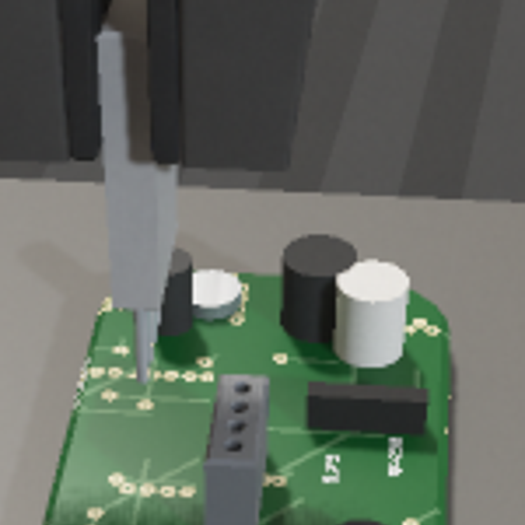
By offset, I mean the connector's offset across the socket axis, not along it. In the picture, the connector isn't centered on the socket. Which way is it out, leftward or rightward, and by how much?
Leftward, 7.0 mm
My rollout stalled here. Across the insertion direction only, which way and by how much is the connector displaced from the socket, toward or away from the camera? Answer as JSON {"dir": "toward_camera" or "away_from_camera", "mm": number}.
{"dir": "toward_camera", "mm": 1.5}
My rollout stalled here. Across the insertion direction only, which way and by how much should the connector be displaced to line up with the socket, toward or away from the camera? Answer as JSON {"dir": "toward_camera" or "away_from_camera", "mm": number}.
{"dir": "away_from_camera", "mm": 1.5}
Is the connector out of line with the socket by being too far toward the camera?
Yes
